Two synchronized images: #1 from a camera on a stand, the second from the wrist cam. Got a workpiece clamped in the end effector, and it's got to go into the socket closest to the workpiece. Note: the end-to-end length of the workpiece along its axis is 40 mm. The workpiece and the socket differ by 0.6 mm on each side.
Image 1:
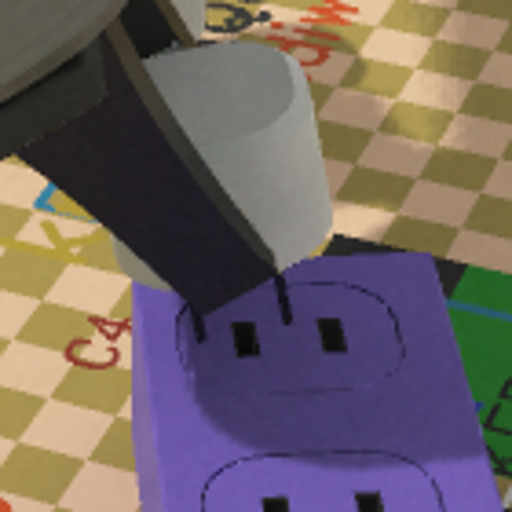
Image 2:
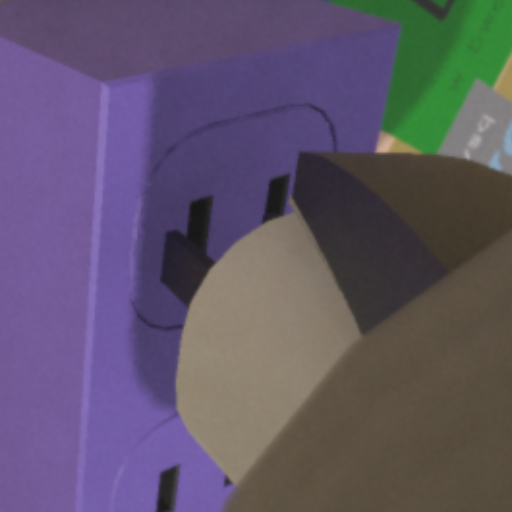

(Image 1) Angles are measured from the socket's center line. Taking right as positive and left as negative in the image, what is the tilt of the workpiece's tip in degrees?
11°
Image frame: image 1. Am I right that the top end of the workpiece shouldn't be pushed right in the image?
No
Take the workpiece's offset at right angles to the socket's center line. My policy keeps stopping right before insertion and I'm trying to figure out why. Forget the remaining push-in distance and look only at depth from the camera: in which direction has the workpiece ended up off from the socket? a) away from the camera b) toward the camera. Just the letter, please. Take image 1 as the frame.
b
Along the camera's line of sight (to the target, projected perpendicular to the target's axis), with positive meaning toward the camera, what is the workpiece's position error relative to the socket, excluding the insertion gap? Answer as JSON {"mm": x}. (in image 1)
{"mm": 1}
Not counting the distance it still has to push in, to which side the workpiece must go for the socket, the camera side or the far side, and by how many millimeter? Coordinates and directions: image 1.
To the far side, 1 mm.
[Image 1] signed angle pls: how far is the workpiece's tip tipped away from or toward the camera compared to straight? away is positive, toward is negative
+3°
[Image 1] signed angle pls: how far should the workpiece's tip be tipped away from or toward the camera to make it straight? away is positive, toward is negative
-3°
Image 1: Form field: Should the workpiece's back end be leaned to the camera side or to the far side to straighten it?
The back end should be leaned 3° to the far side.
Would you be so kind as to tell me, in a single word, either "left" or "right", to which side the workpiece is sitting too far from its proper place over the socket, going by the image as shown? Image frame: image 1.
left
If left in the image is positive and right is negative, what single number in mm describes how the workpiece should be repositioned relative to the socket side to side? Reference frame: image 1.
-7 mm
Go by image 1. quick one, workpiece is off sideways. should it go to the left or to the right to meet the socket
to the right
